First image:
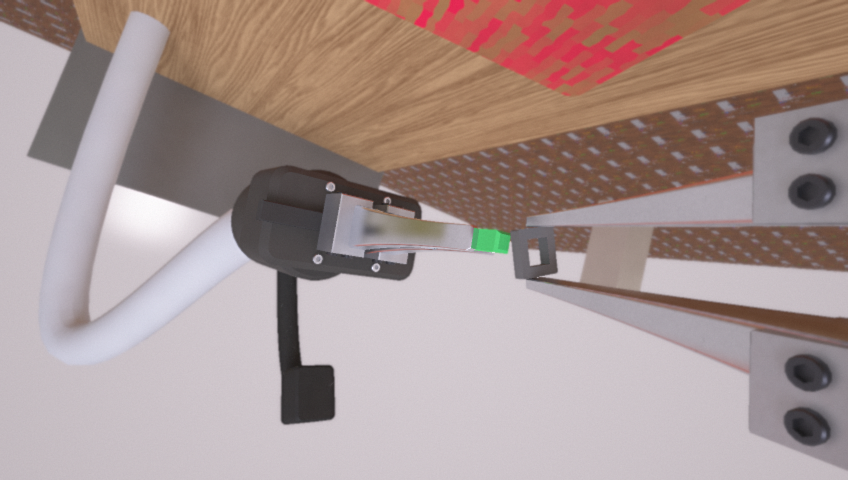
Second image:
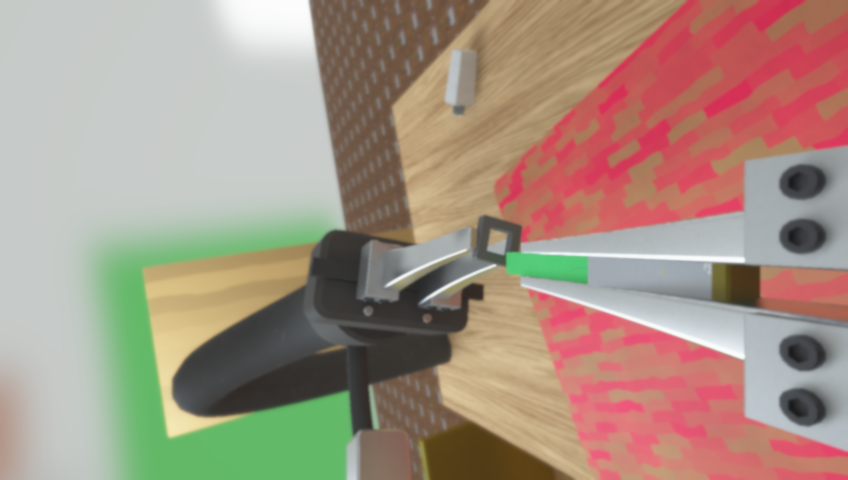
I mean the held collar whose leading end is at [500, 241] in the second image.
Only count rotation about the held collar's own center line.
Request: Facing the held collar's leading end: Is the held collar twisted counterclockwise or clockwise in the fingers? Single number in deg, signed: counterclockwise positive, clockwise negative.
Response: -4
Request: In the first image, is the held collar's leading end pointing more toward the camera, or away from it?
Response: away
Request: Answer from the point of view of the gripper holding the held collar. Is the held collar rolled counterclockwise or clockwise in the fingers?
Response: counterclockwise
